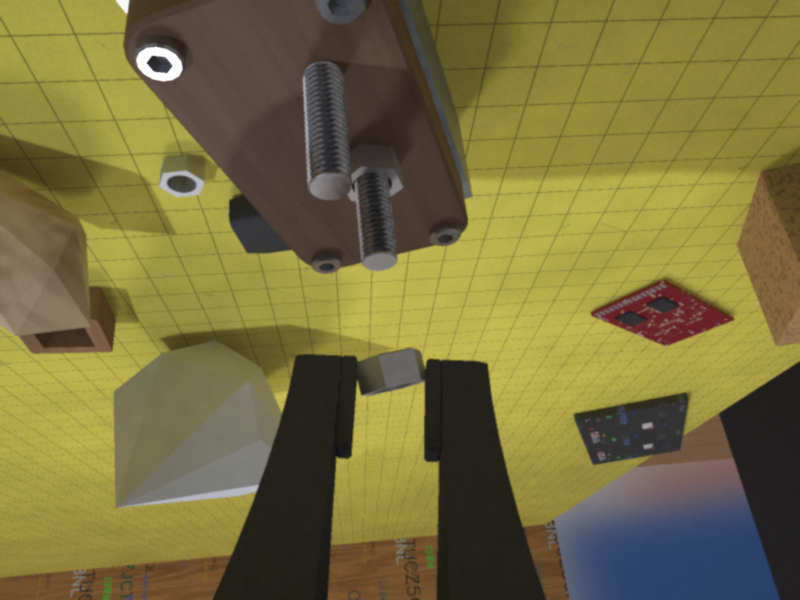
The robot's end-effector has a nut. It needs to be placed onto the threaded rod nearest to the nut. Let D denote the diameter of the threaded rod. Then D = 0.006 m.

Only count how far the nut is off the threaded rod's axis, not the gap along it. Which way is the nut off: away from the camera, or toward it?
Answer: away
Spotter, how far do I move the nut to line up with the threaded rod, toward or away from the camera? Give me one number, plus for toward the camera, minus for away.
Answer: +3.5 mm
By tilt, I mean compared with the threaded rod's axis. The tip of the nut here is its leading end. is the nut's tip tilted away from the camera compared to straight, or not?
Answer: no
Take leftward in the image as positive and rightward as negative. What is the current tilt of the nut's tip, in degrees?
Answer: 8°
